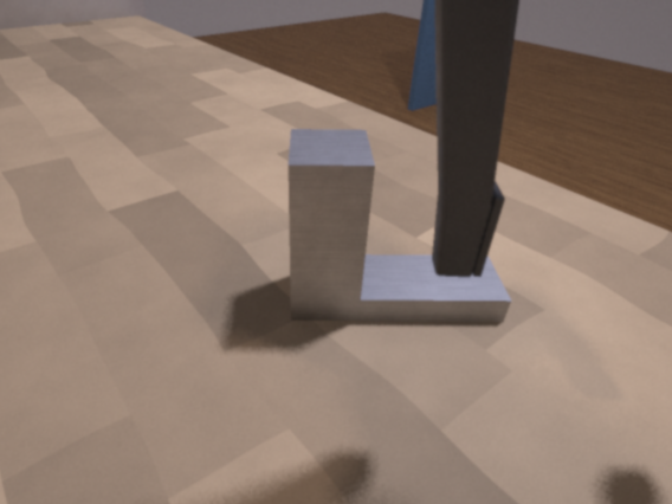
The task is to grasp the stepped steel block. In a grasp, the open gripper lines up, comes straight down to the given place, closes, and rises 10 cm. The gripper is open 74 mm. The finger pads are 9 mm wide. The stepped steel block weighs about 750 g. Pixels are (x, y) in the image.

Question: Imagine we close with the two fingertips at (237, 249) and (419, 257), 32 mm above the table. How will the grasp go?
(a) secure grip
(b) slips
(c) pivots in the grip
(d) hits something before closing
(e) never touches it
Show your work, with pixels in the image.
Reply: Way in: clear.
The fingers overlap it by 41 mm from their tips.
Width at the pads: 29 mm
Once gripped, the pads press on it head-on.
Weight: about 750 g
Center of mass: (355, 246), 16 mm horizontally from the middle of where it's gripped
The pads can hold that.
Answer: a
